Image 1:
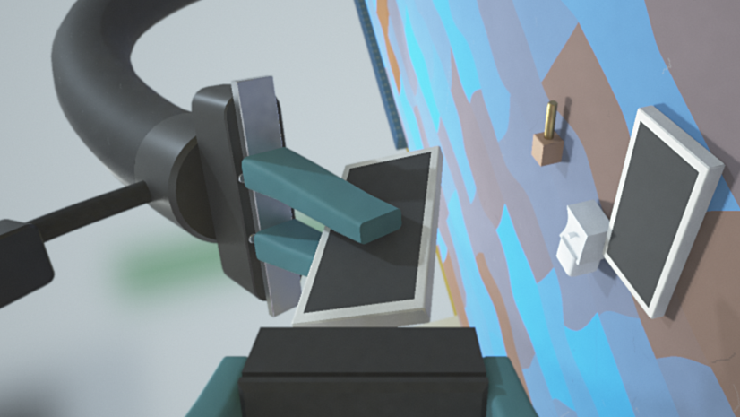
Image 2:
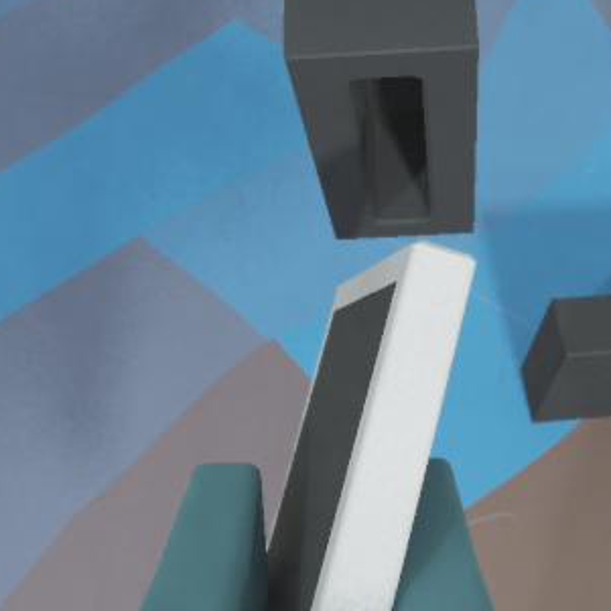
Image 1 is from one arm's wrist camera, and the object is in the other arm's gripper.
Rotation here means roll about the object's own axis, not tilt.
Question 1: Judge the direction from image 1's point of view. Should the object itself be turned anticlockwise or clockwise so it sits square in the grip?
clockwise
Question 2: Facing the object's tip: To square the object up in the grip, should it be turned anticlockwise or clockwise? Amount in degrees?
clockwise, 12.9 deg
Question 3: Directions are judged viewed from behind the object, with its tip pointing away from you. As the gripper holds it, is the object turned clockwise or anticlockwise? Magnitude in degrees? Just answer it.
clockwise, 12.9 deg
